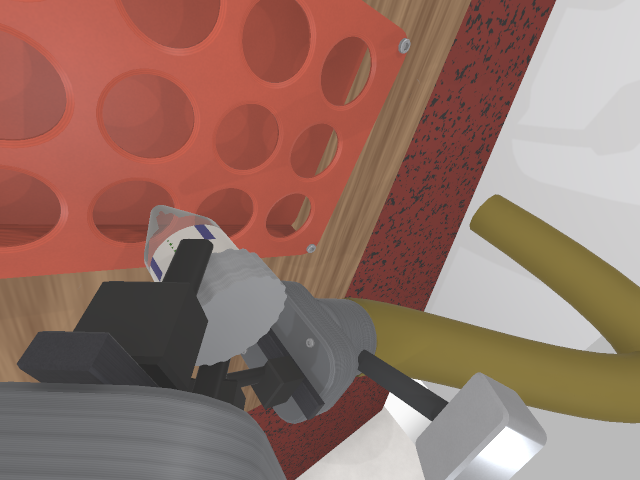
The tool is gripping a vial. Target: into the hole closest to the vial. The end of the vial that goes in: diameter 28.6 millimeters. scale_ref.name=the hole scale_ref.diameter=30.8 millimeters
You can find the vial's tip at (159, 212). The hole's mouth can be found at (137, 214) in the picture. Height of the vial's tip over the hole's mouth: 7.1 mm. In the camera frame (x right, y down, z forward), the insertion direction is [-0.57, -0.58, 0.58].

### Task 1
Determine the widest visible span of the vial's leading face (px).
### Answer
19

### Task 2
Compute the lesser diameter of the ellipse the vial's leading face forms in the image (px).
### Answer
14

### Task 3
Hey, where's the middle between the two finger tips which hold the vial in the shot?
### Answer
(214, 283)

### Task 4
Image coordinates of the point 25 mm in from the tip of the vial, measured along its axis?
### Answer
(184, 247)

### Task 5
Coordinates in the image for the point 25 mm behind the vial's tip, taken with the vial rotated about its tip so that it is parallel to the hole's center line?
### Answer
(180, 249)

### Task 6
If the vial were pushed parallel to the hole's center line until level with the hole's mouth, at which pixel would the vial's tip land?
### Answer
(154, 203)

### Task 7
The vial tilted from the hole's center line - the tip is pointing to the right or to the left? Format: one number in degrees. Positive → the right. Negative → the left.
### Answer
-4

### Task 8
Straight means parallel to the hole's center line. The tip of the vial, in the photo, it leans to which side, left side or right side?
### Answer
left

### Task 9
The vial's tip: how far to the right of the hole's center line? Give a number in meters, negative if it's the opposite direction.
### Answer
0.0081

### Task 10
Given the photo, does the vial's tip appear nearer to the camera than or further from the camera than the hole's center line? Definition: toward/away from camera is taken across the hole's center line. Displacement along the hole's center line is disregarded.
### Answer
nearer

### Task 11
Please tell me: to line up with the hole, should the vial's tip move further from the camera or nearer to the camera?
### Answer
further

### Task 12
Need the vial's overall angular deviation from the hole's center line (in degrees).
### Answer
4
